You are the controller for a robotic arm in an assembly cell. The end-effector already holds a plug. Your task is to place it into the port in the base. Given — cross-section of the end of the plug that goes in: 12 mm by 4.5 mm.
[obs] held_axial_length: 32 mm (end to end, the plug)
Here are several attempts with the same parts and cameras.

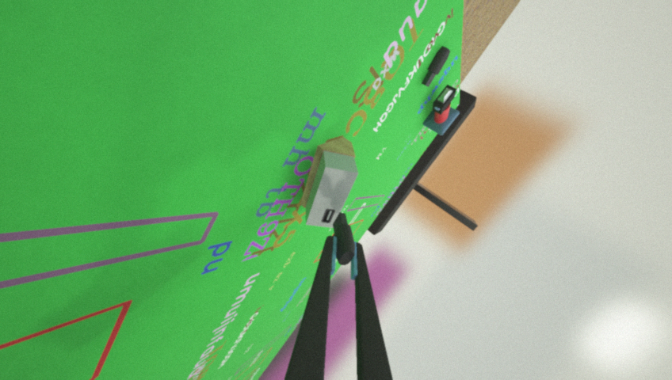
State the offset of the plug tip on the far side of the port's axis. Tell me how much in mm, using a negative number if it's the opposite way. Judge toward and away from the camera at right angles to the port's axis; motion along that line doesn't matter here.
-3.8

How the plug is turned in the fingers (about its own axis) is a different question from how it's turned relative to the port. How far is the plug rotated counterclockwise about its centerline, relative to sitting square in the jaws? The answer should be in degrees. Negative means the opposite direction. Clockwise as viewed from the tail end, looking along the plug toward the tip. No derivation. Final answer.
-6

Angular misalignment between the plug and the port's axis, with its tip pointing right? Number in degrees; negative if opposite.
-1

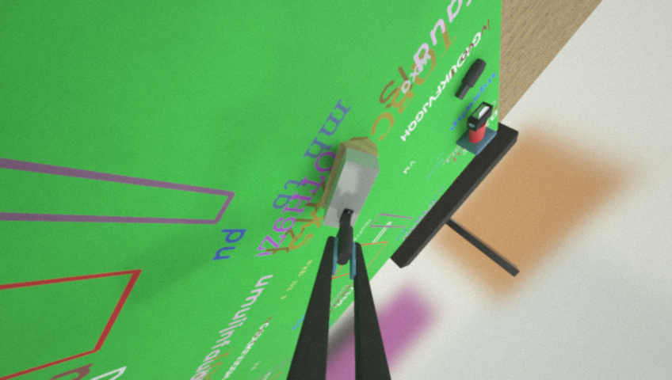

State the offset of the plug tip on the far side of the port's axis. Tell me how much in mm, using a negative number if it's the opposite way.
+1.7

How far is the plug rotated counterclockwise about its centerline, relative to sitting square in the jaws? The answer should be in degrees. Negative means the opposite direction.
0

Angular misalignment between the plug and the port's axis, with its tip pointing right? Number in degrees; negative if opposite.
+1
